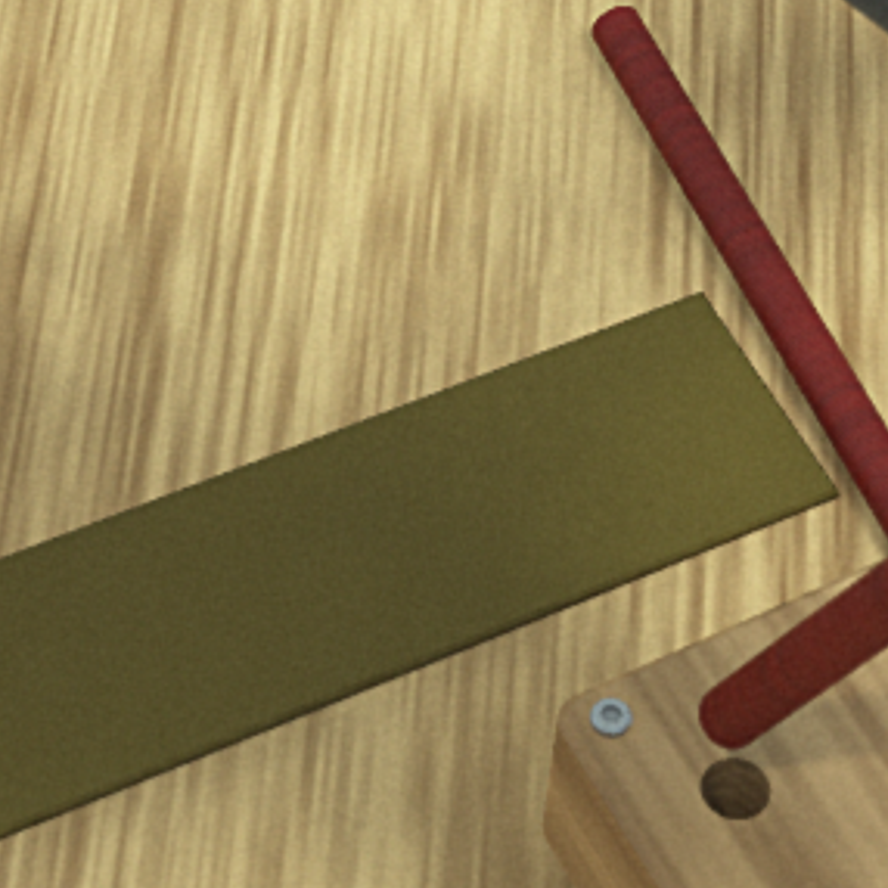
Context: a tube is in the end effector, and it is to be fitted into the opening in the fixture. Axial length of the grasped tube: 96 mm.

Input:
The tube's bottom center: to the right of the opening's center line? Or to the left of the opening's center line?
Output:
Left
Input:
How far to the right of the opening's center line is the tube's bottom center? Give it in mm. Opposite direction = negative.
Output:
-2.4
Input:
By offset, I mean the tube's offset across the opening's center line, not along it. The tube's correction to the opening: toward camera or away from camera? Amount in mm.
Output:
Toward camera, 1.3 mm.
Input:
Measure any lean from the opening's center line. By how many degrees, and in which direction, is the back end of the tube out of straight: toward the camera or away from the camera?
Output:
10.4°, toward the camera
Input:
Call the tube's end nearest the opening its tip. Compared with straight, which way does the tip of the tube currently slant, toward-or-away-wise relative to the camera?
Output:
Away from the camera
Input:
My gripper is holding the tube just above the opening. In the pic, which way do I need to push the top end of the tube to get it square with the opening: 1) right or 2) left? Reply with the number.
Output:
2
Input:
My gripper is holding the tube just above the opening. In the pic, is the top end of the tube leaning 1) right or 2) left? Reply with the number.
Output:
1
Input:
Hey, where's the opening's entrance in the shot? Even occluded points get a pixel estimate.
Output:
(735, 788)
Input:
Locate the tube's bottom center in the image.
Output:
(729, 717)
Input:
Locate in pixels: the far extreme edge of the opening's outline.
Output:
(741, 758)
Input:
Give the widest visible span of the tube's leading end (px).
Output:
67 px
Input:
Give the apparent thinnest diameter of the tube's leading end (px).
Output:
58 px
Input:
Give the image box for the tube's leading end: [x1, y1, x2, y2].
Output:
[698, 685, 759, 749]
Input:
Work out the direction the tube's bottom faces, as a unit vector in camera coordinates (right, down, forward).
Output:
[-0.33, 0.42, 0.84]
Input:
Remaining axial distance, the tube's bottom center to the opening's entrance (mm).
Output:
12.5 mm
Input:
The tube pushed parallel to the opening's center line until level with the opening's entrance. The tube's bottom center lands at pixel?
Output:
(717, 774)
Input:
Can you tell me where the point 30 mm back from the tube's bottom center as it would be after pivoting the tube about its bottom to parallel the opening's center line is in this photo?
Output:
(759, 568)
